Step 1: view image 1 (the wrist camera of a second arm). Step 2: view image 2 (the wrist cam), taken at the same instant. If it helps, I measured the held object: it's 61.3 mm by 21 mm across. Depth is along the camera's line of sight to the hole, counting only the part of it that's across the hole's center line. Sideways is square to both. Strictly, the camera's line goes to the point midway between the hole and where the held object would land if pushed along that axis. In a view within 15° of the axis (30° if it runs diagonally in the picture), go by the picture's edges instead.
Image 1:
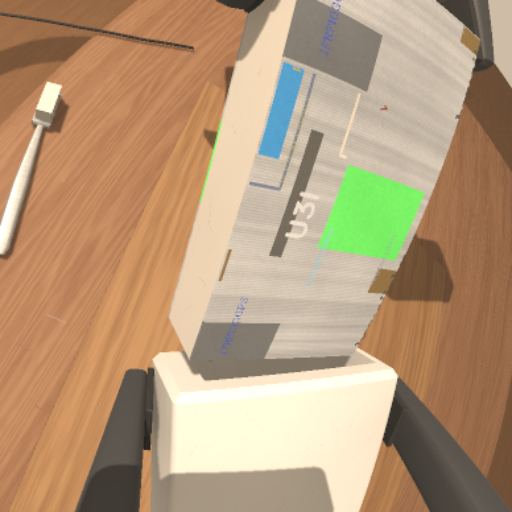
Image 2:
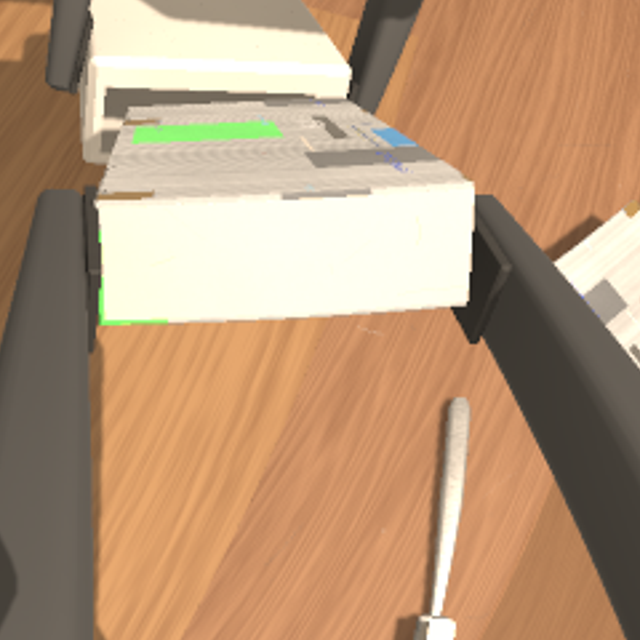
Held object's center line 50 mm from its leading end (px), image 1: (327, 188)
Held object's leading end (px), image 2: (238, 138)
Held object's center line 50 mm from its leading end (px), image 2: (254, 177)
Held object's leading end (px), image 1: (267, 337)
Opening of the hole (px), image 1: (284, 359)
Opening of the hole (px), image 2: (208, 124)
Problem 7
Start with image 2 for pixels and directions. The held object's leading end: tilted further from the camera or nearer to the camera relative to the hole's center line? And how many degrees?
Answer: Further, 21.7°
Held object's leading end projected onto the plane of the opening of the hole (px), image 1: (265, 360)
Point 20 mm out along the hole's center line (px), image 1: (290, 299)
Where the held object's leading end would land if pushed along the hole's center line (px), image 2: (232, 124)
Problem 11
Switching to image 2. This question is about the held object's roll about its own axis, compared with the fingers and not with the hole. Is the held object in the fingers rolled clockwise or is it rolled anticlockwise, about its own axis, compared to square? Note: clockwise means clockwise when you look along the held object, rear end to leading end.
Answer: Anticlockwise
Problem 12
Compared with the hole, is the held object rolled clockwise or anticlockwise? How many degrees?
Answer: Anticlockwise, 7.2°
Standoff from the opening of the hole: 7.9 mm
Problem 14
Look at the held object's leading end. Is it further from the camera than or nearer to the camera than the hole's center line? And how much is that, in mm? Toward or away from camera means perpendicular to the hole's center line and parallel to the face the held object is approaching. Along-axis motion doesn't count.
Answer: Further, 3.0 mm
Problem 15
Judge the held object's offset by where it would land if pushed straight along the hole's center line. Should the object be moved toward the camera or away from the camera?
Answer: toward the camera
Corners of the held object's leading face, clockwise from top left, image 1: (168, 315), (320, 319), (352, 356), (190, 361)
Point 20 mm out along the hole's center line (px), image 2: (220, 160)
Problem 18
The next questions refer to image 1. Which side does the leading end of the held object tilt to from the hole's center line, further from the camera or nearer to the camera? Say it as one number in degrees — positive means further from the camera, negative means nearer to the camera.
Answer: 13.8
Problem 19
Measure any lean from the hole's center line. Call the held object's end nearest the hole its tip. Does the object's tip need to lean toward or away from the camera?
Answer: It needs to lean toward the camera.
